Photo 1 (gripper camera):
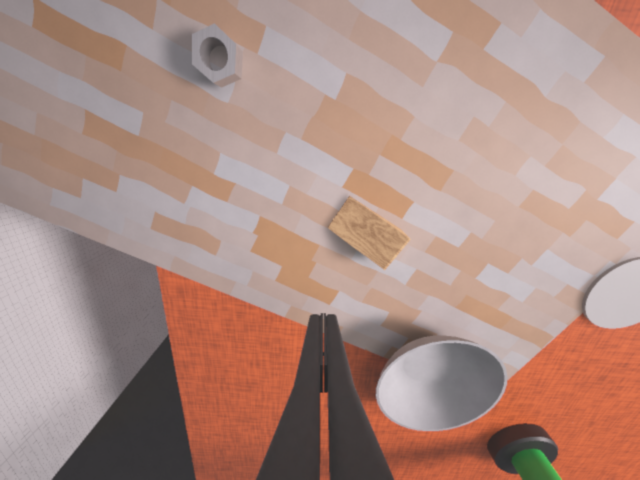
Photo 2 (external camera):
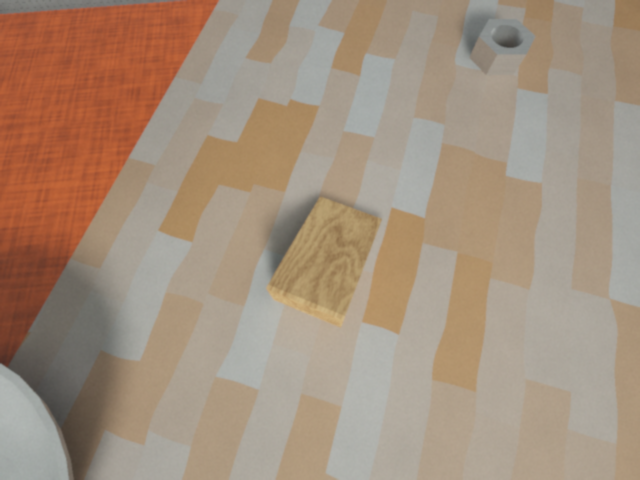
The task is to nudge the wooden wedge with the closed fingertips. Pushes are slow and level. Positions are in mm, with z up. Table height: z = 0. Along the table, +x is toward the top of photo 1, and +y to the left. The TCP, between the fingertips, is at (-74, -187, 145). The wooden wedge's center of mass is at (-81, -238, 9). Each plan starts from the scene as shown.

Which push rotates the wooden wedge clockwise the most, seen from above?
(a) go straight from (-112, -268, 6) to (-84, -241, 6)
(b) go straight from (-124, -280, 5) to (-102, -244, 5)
(b)

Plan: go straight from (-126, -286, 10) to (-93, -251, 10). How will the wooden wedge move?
It slides along with almost no turn.

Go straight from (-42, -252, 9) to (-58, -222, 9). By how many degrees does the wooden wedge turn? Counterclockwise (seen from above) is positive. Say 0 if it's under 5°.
26
